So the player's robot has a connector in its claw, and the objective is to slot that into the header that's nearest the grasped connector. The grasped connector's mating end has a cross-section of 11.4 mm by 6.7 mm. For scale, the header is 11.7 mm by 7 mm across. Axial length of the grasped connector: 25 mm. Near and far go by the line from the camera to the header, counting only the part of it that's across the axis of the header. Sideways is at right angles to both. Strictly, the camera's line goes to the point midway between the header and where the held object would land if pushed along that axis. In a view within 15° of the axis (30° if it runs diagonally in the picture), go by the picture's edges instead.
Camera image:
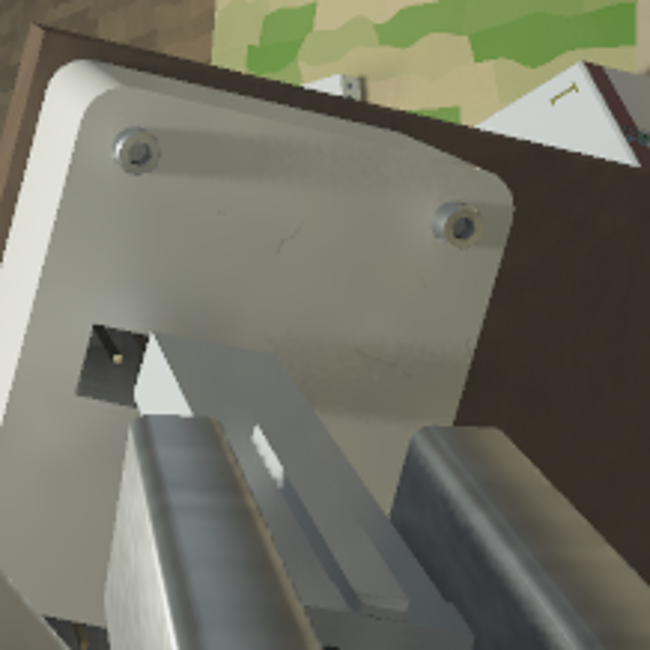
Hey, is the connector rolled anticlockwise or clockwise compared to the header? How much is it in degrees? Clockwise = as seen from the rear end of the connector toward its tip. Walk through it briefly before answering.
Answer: Across its tip, its midline runs from [141, 361] to [263, 383]
Matched to the header, that would run from [142, 358] to [262, 386]
So it's rolled about 3° anticlockwise
Answer: anticlockwise, 3°

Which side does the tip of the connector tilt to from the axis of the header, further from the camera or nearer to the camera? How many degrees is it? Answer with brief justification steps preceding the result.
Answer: If it were straight, the connector would be seen about 39° from end-on
It's seen about 43° from end-on
Its rear end leans 43 - 39 = 4° further from the camera, so its tip points nearer to the camera
Answer: nearer, 4°

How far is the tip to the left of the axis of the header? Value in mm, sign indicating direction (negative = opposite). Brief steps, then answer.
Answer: Tip at [202, 372], header at [144, 372]
Gap along the axis ≈ 1.0 mm
Pushed straight in, it lands at [197, 365]
Its miss has a component of 47.1 px to the right
Scale that way ≈ 10.78 px/mm
Offset = 47.1 / 10.78 = 4.4 mm
Answer: -4.4

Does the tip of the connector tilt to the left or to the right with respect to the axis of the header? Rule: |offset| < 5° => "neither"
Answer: right

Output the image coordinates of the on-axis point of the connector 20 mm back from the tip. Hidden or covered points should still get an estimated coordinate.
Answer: [319, 587]

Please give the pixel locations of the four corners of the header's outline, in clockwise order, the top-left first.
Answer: [93, 323], [214, 350], [194, 420], [74, 395]

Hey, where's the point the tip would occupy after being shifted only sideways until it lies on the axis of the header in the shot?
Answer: [149, 379]

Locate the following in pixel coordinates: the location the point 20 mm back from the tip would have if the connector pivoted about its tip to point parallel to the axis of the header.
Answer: [340, 553]

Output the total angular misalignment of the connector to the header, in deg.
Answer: 8°
